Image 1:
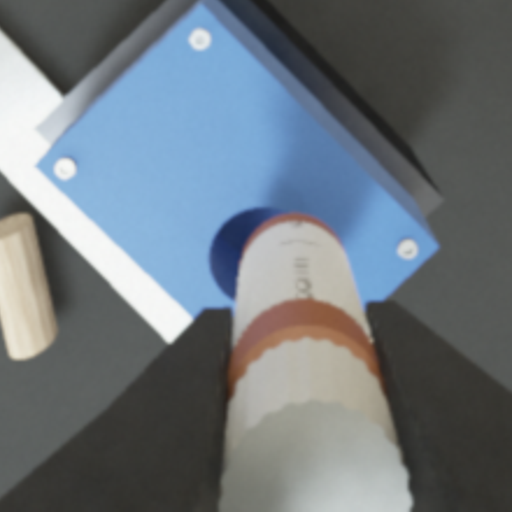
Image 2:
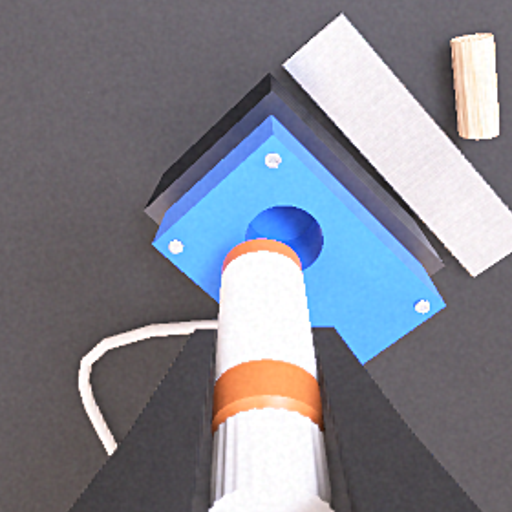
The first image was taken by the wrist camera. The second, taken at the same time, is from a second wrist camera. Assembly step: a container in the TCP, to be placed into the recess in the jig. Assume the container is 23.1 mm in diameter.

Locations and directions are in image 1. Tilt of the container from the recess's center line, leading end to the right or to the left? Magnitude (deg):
1° right
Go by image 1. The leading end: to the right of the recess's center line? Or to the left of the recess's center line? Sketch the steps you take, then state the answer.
Leading end at x=293, y=265, recess at x=261, y=257
Gap along the axis ≈ 7.7 mm
Pushed straight in, it lands at x=291, y=244
Its miss has a component of 31.1 px to the right
Scale that way ≈ 4.3 px/mm
Offset = 31.1 / 4.3 = 7.2 mm
Answer: right
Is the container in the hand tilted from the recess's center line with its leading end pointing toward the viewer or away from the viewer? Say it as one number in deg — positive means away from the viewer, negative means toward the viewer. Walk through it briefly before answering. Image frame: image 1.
If it were straight, the container would be seen about 34° from end-on
It's seen about 24° from end-on
Its tail end leans 34 - 24 = 10° toward the viewer, so its leading end points away from the viewer
Answer: 10
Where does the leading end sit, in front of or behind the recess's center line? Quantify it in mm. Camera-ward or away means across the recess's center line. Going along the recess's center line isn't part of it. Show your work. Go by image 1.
Image 1: leading end at x=293, y=265, recess at x=261, y=257
Image 2: leading end at x=261, y=264, recess at x=284, y=240
Let g be the gap along the axis, d the offset away from image 1's camera, and s the offset to the right in image 1
s ≈ 7.2 mm
In image 1 it looks 1.6 mm out along the axis: 0.54 g + 0.84 d - 0.04 s = 1.6
In image 2 it looks 6.2 mm out along the axis: 0.53 g - 0.85 d - 0.04 s = 6.2
Solving: g = 7.8 mm, d = -2.8 mm
Answer: 2.8 mm in front
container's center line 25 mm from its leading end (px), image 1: x=299, y=330
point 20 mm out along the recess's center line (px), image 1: x=262, y=321
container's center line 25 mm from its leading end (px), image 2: x=264, y=340
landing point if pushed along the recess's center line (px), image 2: x=261, y=249
